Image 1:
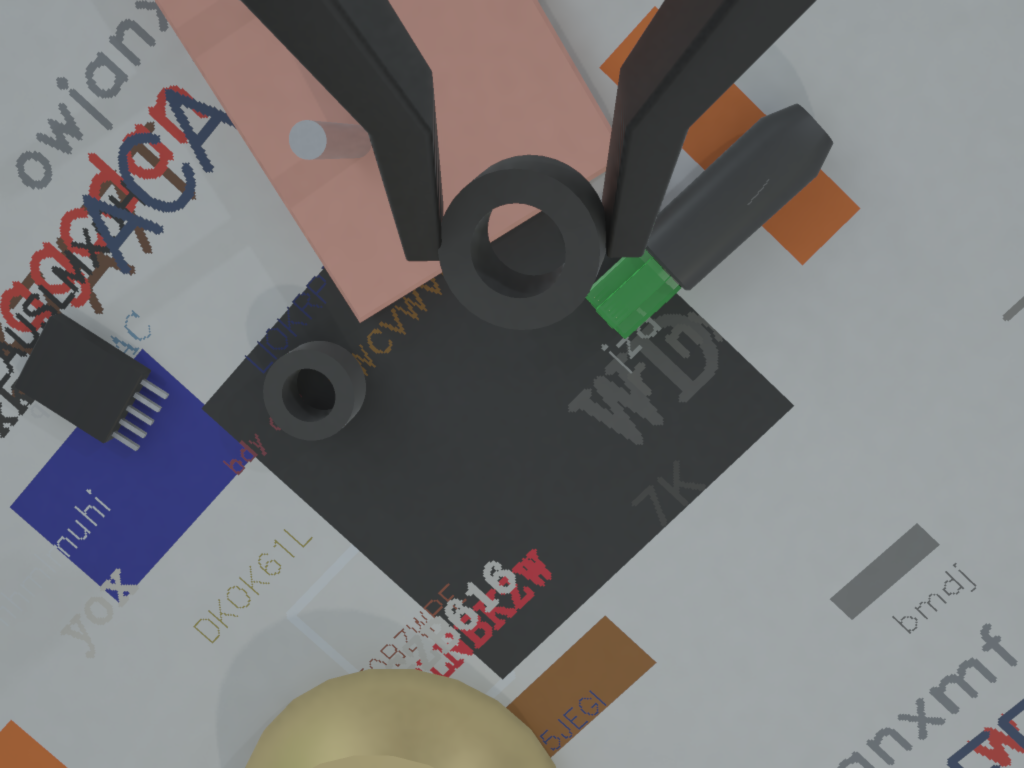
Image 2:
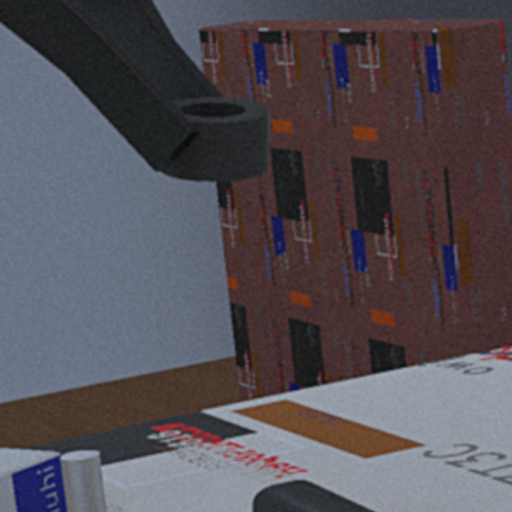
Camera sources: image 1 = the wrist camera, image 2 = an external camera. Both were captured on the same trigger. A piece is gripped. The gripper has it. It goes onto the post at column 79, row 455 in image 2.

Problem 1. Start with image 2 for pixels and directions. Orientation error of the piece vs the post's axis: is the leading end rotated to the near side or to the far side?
far side

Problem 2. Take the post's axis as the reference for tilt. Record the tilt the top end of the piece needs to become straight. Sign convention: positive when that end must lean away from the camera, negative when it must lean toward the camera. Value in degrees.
8°
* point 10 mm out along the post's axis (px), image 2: [71, 394]
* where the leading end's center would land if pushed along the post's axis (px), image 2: [238, 395]
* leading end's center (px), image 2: [212, 168]

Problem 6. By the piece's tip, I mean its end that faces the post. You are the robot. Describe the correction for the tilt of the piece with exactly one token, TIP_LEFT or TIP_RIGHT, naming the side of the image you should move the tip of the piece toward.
TIP_RIGHT
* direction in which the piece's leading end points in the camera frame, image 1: [0.18, -0.37, 0.91]
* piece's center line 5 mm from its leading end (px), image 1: [525, 241]
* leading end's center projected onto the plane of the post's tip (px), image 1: [552, 212]
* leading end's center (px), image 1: [532, 231]
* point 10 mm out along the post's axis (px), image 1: [288, 139]

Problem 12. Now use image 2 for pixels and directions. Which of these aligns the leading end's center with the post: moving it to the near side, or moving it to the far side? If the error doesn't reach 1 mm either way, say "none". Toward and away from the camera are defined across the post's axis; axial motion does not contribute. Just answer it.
near side

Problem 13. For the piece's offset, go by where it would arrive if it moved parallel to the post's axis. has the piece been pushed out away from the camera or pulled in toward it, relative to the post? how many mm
pushed out away from the camera, 31.5 mm
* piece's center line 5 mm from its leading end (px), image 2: [212, 139]
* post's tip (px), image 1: [307, 139]
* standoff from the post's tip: 39.6 mm

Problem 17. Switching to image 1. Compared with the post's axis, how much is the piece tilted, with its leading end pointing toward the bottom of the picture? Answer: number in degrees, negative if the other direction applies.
-9

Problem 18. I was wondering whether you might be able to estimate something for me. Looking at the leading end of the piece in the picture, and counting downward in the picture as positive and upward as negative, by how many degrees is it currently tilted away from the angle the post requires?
-9°
